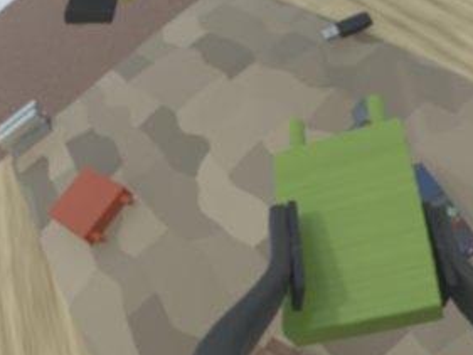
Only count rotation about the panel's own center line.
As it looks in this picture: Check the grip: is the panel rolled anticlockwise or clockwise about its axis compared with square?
anticlockwise

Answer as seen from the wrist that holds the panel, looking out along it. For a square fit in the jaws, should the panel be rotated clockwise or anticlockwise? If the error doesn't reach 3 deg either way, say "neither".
clockwise

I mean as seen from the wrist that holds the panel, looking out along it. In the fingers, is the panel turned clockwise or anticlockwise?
anticlockwise

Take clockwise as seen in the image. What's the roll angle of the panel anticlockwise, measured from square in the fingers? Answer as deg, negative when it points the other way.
+26
